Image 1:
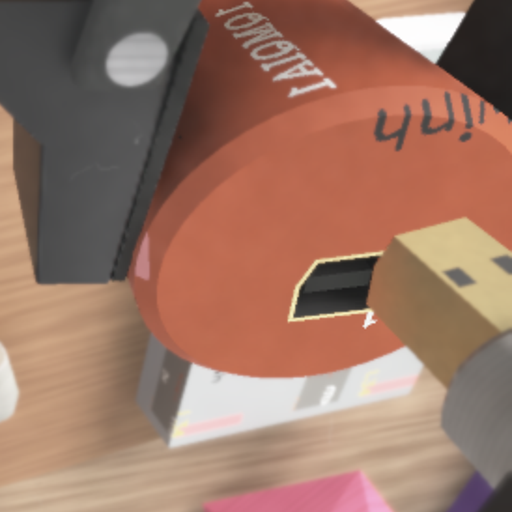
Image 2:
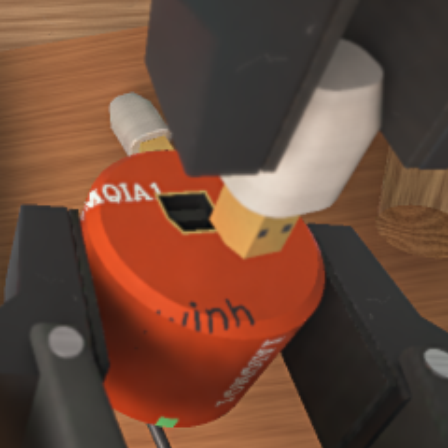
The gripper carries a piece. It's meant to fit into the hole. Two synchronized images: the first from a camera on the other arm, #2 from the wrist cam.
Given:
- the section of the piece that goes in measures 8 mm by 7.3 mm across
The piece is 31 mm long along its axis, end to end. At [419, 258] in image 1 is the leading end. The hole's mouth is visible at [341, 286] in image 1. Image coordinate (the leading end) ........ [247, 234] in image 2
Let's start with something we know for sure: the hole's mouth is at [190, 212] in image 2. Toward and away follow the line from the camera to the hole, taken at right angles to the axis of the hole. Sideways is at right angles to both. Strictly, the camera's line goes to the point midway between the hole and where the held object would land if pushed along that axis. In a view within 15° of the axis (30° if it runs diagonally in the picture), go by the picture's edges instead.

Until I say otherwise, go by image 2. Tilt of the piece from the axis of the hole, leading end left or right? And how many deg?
4 degrees right
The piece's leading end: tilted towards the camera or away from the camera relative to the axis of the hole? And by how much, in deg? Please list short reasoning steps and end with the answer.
Leading end at [247, 234]
30 mm back along its center line: [326, 73]
If it were straight, that would be at [352, 68]
The difference has a component of 12.5 px towards the camera
At about 4.53 px/mm, that's 12.5 / 4.53 = 2.8 mm
Its tail end leans asin(2.8 / 30) = 5° that way, so its leading end points away from the camera
So: 5 degrees away
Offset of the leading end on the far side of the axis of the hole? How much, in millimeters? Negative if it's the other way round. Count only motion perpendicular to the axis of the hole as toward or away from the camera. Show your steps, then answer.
Image 2: leading end at [247, 234], hole at [190, 212]
Image 1: leading end at [419, 258], hole at [341, 286]
Let g be the gap along the axis, d the offset away from image 2's camera, and s the offset to the right in image 2
s ≈ 8.6 mm
In image 2 it looks 0.7 mm out along the axis: 0.73 g + 0.68 d - 0.03 s = 0.7
In image 1 it looks 6.0 mm across the axis (right is positive): -0.97 d - 0.22 s = 6.0
Solving: g = 8.9 mm, d = -8.1 mm
So: -8.1
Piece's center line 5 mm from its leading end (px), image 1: [465, 299]
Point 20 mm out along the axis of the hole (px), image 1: [464, 459]
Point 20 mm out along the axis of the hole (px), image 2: [237, 121]
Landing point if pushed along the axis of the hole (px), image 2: [224, 272]
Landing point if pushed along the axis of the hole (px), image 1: [363, 195]
